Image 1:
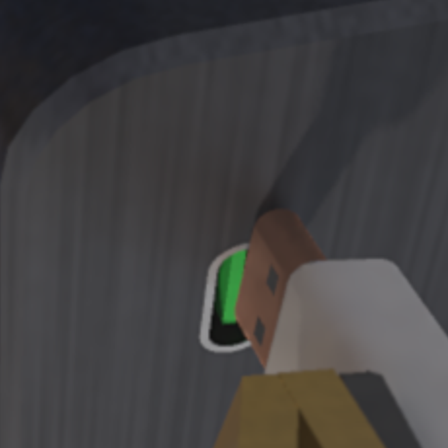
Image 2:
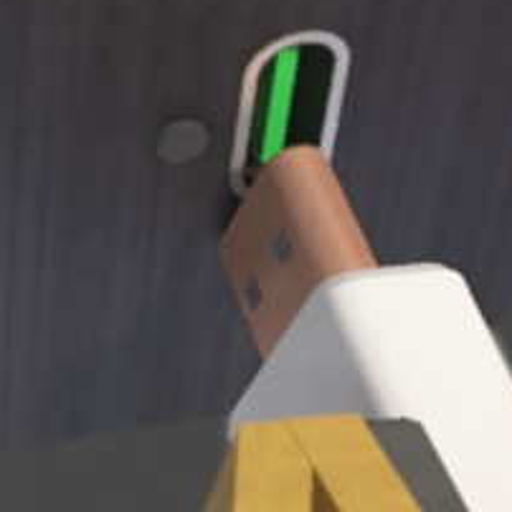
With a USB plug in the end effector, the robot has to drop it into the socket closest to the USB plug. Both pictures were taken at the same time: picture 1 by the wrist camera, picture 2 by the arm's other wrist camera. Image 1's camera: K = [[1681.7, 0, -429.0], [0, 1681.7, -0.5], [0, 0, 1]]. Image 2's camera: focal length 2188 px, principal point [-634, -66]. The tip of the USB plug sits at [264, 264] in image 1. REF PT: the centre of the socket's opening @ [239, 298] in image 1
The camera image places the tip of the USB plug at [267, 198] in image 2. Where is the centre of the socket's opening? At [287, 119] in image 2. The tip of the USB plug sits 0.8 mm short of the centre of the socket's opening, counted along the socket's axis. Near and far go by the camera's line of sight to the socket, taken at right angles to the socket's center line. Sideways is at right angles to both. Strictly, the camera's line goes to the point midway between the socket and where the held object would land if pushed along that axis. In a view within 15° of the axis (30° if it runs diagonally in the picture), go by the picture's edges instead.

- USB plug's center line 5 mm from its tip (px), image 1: [301, 325]
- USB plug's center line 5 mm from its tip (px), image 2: [313, 304]
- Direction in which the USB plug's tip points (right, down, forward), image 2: [-0.11, -0.77, 0.63]
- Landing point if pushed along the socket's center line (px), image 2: [259, 184]
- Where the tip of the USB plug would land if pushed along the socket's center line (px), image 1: [258, 254]
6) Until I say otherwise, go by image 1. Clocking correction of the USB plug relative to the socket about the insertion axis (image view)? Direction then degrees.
CCW 9 deg
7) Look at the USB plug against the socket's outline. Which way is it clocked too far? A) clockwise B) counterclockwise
A
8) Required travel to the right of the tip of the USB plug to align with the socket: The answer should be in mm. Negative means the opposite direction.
-2.0
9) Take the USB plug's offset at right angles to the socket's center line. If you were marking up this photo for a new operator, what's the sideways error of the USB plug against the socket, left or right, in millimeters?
Right, 2.0 mm
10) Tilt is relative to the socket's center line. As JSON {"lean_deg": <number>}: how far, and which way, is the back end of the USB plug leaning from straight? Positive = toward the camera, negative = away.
{"lean_deg": 9}
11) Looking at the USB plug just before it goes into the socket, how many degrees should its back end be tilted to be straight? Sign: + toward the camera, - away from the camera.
-9°
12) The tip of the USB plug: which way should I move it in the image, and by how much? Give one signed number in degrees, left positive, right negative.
-3°
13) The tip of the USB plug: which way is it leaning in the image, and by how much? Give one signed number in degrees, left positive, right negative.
3°
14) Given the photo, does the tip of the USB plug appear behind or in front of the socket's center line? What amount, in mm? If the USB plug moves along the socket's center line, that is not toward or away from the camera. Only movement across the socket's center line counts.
In front, 3.3 mm
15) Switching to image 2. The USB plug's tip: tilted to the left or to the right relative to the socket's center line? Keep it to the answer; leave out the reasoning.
Right
